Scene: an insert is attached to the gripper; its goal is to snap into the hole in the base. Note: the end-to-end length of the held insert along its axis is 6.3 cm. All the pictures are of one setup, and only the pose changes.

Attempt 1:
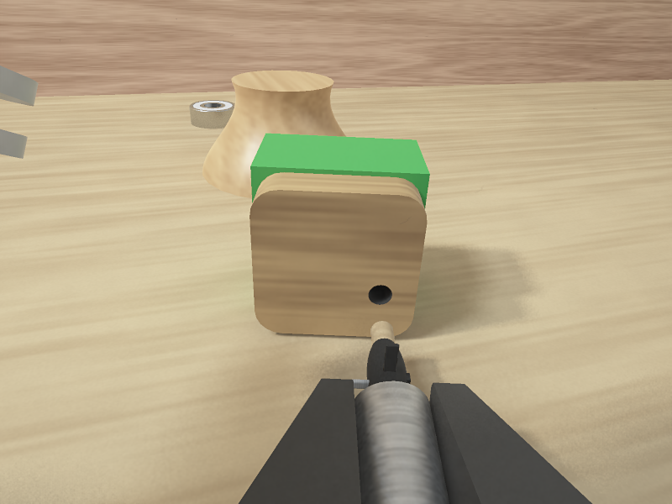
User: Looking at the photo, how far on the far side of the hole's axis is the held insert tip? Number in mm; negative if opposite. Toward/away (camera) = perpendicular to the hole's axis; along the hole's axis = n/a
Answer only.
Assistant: 2.4
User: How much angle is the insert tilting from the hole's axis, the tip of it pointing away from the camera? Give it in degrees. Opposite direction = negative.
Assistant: 0
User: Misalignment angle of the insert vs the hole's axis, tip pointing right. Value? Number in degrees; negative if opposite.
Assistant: 0
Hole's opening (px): (380,294)

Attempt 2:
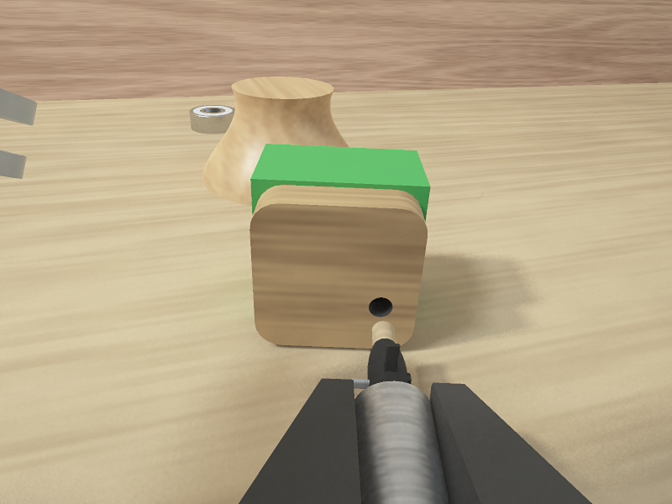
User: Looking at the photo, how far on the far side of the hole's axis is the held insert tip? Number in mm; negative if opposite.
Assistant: 0.0
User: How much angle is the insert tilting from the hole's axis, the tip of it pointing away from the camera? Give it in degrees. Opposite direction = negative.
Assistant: 0
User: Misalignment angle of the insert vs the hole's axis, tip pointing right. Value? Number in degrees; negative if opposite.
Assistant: 0
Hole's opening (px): (380,307)
